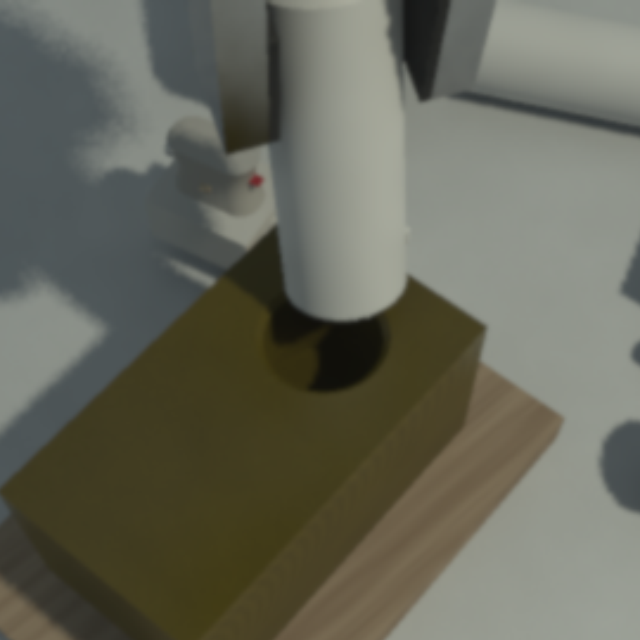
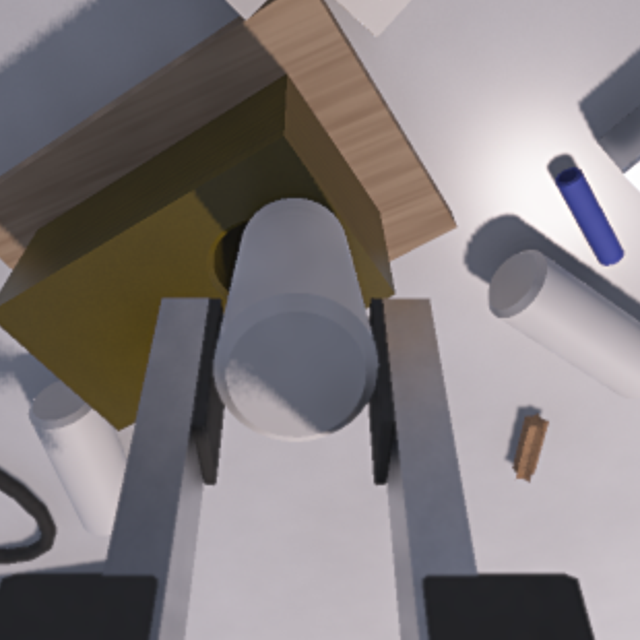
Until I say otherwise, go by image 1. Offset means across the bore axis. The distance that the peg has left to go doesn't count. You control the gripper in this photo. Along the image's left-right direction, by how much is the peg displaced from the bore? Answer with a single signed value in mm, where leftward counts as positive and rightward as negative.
-4.6 mm

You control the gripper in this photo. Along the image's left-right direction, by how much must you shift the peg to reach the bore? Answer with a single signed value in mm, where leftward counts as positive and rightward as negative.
+4.6 mm

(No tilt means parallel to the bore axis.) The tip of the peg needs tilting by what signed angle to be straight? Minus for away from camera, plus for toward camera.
-15.1°

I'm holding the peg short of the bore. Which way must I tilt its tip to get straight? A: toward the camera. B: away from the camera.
B

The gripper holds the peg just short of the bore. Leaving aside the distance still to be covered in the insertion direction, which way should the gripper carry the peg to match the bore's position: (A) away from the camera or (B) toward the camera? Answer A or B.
B

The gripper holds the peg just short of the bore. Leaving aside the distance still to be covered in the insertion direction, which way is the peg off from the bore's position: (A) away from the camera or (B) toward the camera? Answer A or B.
A

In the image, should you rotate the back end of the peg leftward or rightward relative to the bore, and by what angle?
Rightward, 3.9°
